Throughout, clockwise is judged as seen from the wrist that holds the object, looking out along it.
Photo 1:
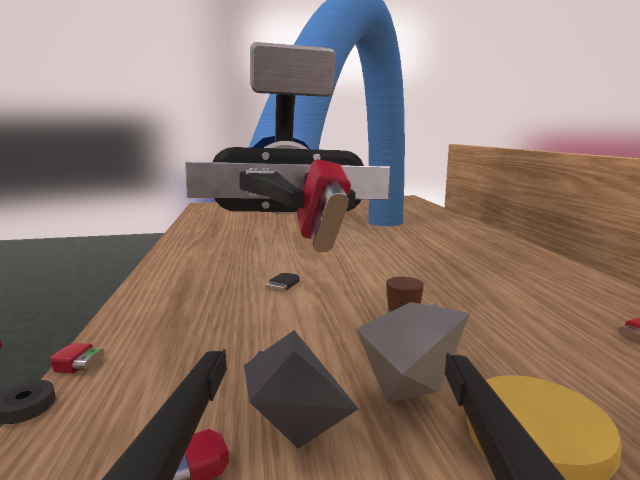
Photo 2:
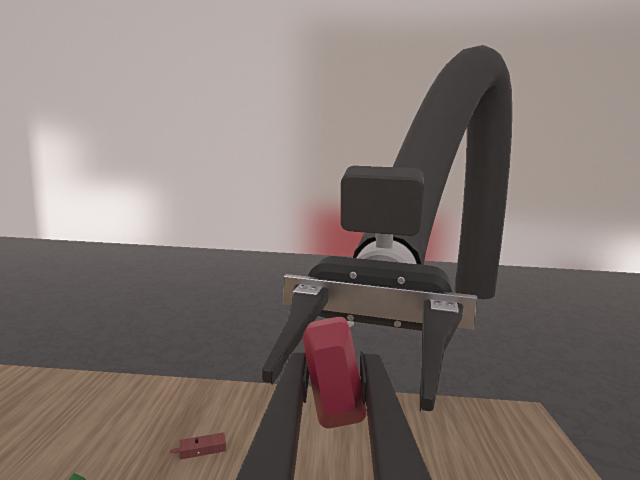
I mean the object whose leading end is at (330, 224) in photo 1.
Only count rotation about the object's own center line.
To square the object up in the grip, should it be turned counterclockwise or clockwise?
Clockwise
